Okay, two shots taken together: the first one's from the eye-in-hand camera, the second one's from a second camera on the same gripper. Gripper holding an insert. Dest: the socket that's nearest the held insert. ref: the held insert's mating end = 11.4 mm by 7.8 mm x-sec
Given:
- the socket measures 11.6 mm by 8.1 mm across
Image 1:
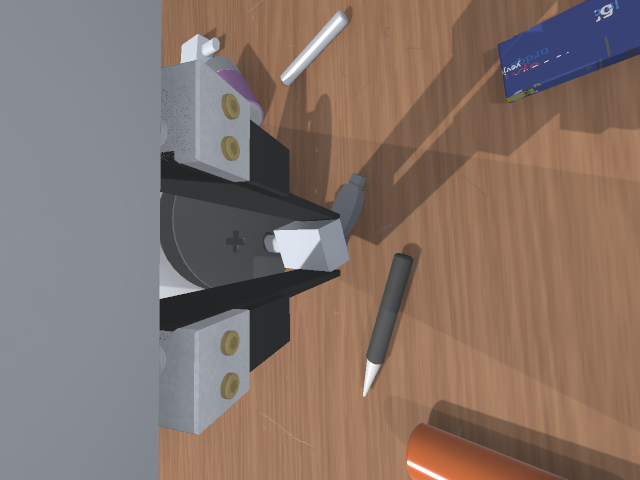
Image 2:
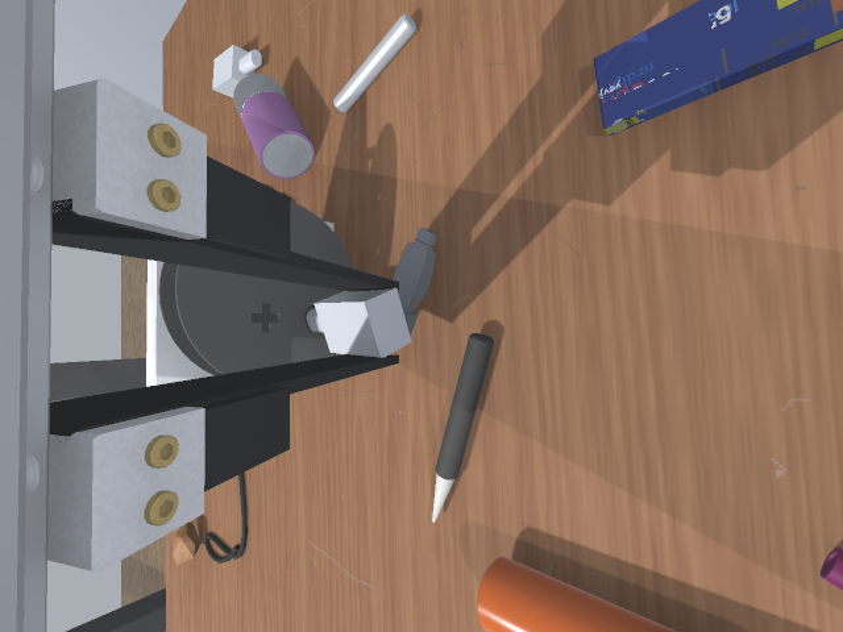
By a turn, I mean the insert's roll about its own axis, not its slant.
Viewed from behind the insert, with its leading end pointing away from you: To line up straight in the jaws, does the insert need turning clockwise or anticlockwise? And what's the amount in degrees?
Clockwise, 21 deg

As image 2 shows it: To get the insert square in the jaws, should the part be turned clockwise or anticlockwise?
Clockwise

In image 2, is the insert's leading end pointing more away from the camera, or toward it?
Away

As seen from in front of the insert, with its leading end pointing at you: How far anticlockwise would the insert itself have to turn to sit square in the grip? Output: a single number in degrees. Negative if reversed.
21
